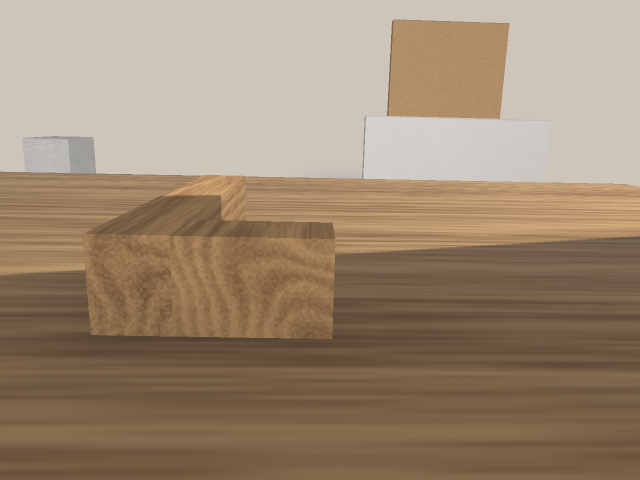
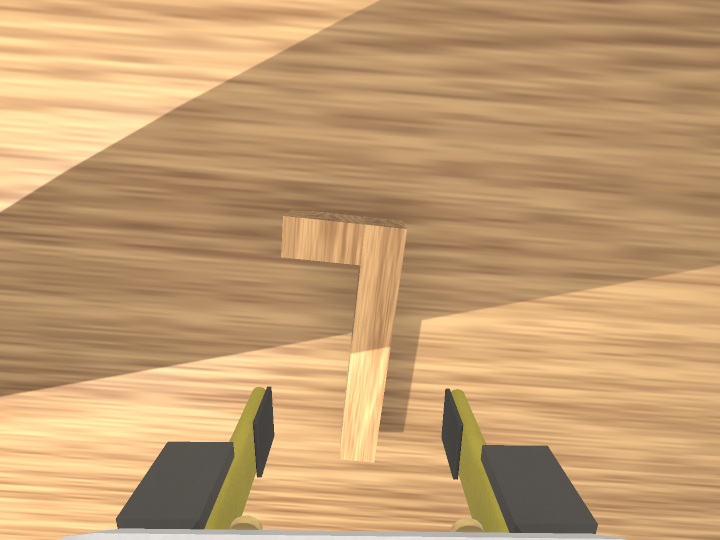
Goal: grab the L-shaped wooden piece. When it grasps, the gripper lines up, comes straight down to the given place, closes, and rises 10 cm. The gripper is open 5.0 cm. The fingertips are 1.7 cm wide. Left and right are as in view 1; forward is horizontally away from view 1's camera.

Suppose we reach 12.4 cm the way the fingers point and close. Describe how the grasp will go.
It's held firmly, and lifts cleanly.
